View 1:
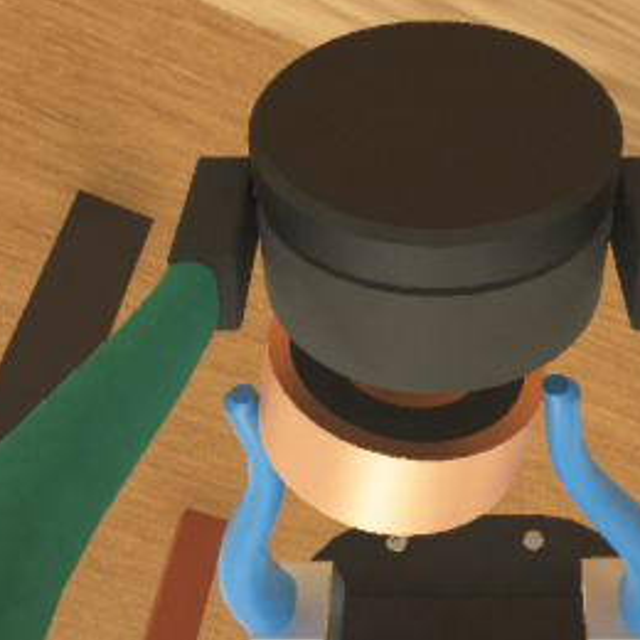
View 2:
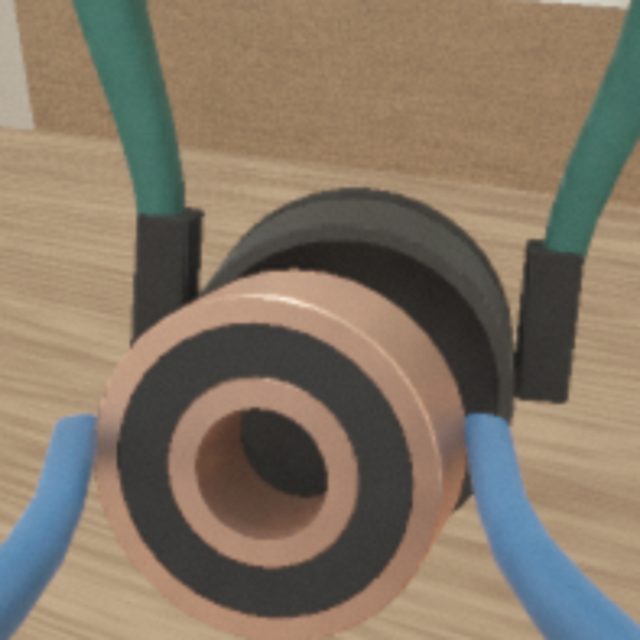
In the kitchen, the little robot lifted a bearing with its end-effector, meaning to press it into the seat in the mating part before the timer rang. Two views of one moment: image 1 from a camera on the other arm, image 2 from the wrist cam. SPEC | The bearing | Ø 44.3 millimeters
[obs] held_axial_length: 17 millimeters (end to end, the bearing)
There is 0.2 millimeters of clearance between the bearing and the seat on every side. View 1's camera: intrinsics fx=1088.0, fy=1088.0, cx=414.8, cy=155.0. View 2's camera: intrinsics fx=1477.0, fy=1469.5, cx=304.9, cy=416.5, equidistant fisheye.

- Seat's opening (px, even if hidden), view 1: (433, 263)
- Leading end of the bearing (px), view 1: (408, 348)
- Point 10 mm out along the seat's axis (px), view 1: (432, 311)
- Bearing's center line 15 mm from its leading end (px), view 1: (393, 413)
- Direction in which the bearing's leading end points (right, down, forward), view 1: [0.17, -0.81, -0.56]
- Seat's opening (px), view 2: (342, 391)
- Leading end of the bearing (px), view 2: (300, 436)
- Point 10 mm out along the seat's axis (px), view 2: (335, 415)
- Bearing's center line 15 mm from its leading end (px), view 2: (266, 469)
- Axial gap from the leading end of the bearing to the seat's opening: 19 mm
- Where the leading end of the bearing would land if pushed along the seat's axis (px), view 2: (316, 390)
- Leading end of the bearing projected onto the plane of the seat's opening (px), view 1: (408, 262)
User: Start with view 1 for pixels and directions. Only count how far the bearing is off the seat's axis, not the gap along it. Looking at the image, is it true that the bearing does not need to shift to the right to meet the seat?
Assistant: No
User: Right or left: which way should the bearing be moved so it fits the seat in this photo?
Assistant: right
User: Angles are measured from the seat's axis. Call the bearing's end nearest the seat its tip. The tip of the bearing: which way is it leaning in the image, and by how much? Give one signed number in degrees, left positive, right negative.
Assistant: -10°
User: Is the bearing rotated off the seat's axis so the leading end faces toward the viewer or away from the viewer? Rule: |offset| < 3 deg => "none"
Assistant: Away
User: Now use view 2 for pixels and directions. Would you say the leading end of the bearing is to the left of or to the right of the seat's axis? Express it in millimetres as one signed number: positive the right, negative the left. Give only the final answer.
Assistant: -4
